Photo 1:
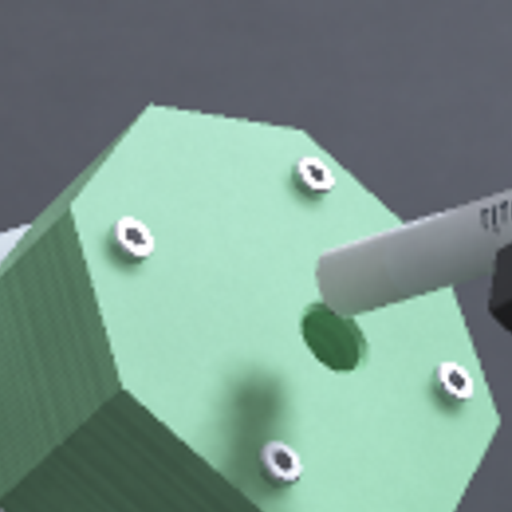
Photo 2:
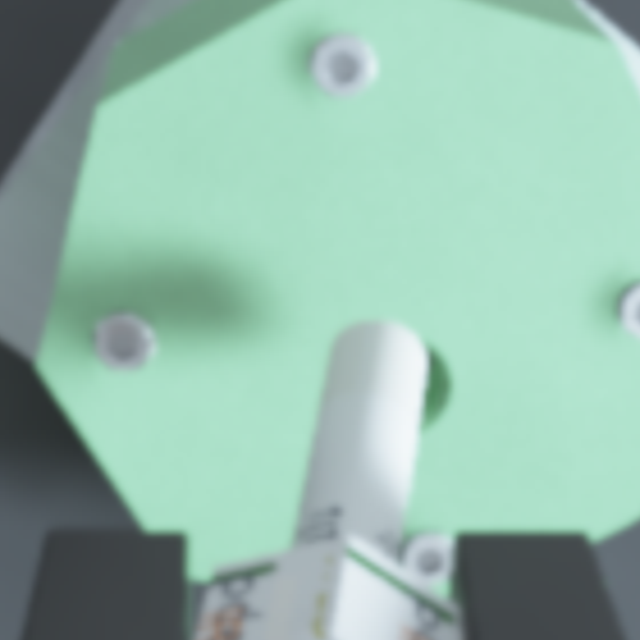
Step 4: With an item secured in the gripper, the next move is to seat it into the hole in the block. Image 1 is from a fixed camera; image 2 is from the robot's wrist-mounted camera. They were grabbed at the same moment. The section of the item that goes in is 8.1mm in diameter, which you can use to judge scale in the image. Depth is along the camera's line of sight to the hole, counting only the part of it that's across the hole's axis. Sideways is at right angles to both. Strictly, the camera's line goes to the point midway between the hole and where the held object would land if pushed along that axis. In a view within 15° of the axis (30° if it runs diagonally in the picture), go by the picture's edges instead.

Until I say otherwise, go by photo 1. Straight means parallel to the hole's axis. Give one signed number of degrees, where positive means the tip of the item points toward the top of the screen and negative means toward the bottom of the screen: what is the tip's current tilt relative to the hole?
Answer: 19
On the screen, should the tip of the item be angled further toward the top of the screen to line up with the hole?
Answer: No
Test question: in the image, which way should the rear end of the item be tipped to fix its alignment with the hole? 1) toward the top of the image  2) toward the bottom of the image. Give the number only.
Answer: 1
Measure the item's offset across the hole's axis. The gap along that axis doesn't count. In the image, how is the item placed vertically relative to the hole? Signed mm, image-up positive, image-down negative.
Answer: +4.4 mm
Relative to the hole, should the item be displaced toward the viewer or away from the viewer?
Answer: Away from the viewer
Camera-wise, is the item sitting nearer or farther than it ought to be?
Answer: nearer
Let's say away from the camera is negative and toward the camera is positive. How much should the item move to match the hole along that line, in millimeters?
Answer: -4.9 mm
